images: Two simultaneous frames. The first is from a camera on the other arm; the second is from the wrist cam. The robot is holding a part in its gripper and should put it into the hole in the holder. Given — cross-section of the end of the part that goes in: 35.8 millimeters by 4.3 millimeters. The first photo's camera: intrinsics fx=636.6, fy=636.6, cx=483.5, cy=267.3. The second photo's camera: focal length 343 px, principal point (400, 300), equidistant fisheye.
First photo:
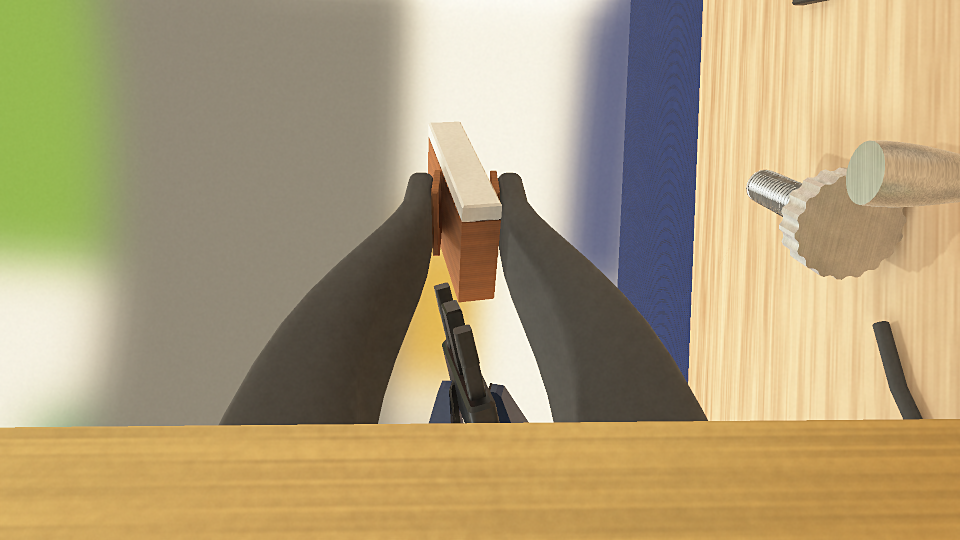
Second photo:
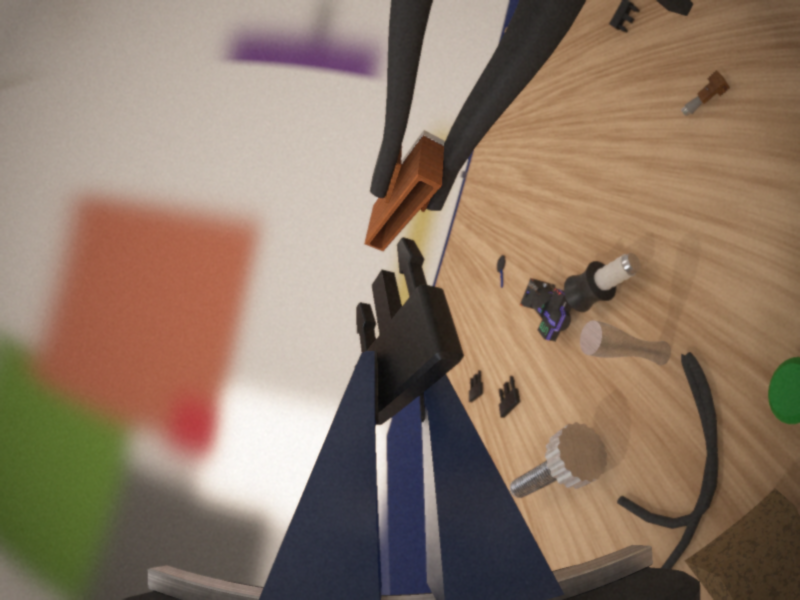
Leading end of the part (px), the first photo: (451, 306)
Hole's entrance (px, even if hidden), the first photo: (457, 249)
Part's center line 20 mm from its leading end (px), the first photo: (465, 370)
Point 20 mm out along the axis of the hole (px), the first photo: (455, 313)
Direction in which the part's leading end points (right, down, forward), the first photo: [-0.18, -0.91, -0.38]
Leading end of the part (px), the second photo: (382, 277)
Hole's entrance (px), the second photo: (398, 218)
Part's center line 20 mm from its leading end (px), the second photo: (393, 333)
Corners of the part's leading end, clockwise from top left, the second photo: (401, 236), (415, 240), (367, 310), (355, 308)
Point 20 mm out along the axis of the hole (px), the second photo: (389, 270)
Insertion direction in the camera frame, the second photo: [0.12, -0.87, 0.47]
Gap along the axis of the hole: 20.6 mm
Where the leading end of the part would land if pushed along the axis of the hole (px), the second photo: (391, 225)
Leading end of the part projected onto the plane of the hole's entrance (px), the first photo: (453, 240)

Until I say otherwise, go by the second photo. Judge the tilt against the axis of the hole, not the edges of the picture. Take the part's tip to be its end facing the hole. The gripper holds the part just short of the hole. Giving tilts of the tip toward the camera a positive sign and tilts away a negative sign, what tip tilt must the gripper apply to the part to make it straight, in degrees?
+12°

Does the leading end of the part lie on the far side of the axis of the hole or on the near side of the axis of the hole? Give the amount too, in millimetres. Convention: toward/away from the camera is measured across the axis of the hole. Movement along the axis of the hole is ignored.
3.6 mm to the far side

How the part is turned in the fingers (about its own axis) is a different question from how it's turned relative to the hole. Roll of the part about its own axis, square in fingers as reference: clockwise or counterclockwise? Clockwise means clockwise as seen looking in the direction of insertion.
Clockwise

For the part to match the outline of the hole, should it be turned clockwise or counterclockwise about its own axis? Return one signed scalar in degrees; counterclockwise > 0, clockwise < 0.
1

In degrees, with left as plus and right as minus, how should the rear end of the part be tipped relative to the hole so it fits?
+15°

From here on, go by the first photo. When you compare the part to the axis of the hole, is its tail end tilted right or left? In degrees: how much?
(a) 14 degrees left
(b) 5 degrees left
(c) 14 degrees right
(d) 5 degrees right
c
